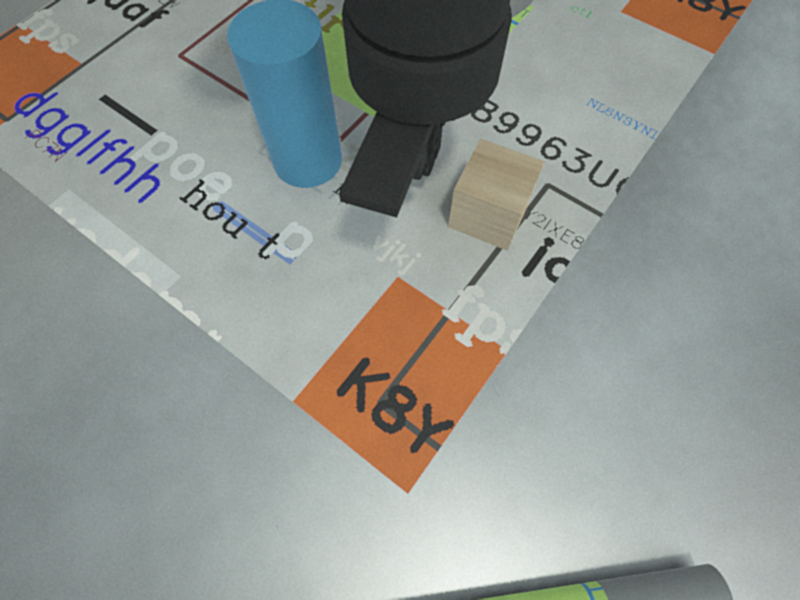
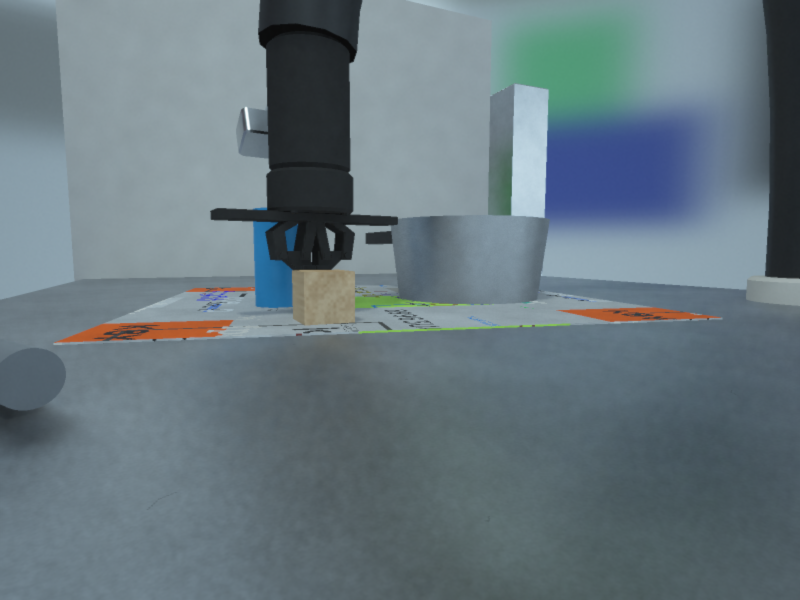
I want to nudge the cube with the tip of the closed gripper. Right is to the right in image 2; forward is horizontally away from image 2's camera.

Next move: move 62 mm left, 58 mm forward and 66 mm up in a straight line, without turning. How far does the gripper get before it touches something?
About 40 mm
